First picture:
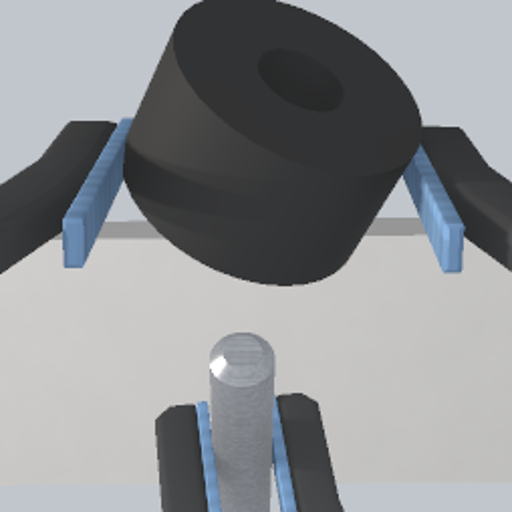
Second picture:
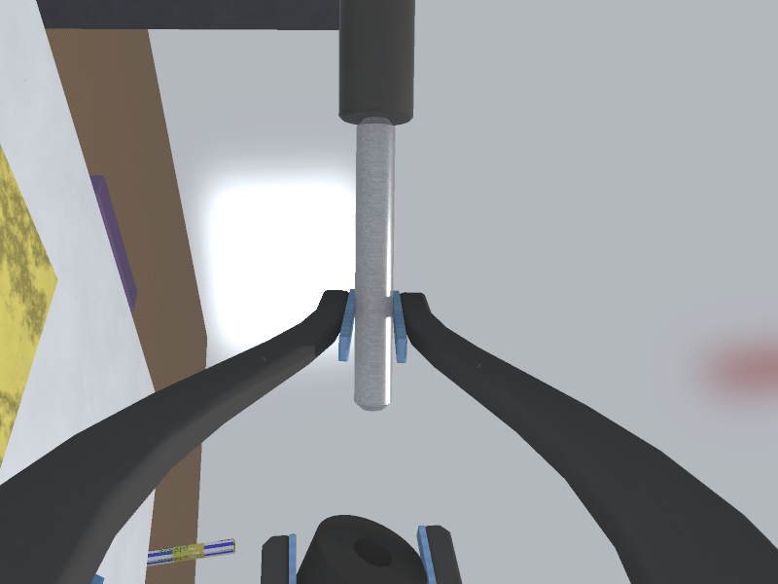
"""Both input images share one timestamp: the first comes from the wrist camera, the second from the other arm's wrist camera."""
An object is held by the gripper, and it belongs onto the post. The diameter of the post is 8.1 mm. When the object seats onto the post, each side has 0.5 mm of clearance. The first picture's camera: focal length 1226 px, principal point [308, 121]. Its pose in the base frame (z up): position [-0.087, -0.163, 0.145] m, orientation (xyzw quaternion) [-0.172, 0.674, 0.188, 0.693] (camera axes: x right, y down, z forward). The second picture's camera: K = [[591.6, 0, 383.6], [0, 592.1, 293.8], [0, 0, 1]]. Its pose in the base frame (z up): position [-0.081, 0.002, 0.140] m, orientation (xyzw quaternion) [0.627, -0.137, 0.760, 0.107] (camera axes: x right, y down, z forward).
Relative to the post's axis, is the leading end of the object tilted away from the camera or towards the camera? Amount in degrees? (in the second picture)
towards, 4.0°

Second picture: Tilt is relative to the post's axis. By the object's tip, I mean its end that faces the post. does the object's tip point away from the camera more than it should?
no

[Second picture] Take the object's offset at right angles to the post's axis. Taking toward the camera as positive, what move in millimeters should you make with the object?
-1.9 mm

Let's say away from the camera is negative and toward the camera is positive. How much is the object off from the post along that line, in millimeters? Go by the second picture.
+1.9 mm

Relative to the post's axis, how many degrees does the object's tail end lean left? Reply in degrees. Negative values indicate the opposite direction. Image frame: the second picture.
22.6

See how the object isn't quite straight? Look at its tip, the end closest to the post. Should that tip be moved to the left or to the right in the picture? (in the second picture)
Left

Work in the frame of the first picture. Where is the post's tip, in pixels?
[242, 351]

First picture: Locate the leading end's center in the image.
[241, 191]

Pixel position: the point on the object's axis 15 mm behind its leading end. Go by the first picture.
[299, 82]

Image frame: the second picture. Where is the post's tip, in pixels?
[372, 408]

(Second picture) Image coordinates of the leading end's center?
[372, 552]

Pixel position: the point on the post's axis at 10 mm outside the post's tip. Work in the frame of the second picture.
[372, 453]

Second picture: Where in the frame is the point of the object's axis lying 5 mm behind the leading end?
[363, 571]

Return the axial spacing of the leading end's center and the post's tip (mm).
31.2 mm

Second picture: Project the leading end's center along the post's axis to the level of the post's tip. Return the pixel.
[374, 410]

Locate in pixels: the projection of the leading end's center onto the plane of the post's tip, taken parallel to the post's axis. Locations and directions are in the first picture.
[241, 365]

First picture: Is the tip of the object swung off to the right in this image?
No.

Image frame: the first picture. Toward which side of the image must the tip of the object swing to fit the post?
Right
